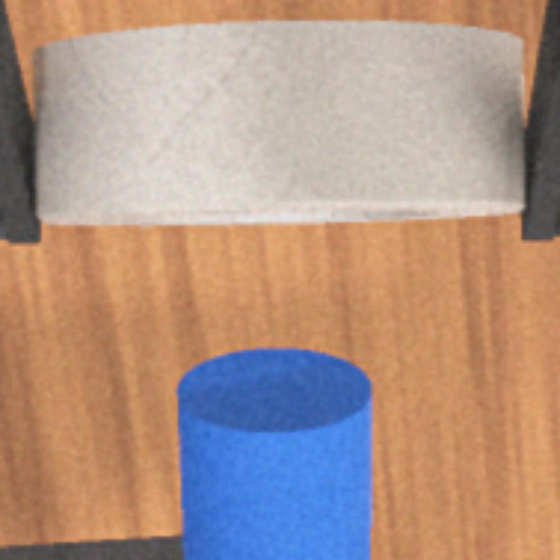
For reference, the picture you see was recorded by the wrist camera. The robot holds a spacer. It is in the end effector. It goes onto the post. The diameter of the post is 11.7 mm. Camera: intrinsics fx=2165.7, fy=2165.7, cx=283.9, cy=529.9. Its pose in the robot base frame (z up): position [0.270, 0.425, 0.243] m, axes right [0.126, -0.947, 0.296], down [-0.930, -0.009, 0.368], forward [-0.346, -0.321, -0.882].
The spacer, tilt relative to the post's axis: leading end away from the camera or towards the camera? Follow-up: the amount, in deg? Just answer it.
23° towards
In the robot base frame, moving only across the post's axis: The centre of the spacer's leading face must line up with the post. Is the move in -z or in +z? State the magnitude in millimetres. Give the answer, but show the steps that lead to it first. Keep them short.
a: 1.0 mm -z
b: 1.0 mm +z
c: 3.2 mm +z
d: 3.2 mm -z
Move right ≈ -0.5 mm, along [0.14, -0.95, 0.29]
Move away from the camera ≈ 3.2 mm, along [0.16, -0.27, -0.95]
z: -0.5 × 0.29 + 3.2 × -0.95 = -3.2 mm
So: d
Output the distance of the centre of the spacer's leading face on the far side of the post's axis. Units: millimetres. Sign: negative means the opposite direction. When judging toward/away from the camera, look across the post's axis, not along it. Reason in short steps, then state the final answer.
Leading end at (281,217), post at (274,388)
Gap along the axis ≈ 12.2 mm
Pushed straight on, it lands at (283,412)
Its miss has a component of 23.7 px towards the camera
Scale that way ≈ 7.44 px/mm
Offset = 23.7 / 7.44 = 3.2 mm
So: -3.2
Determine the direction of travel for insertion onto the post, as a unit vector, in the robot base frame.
[-0.98, -0.18, -0.11]
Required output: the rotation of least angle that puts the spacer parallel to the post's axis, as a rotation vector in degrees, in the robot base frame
[3, -22, 6]
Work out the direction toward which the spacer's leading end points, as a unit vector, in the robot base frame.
[-0.96, -0.07, 0.27]
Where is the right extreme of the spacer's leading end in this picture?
(523,211)
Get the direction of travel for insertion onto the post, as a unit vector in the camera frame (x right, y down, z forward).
[0.01, 0.87, 0.49]
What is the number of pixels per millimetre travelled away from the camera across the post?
7.3
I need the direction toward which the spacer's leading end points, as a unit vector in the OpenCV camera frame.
[0.02, 0.99, 0.11]
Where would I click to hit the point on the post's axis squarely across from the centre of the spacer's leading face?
(271,196)
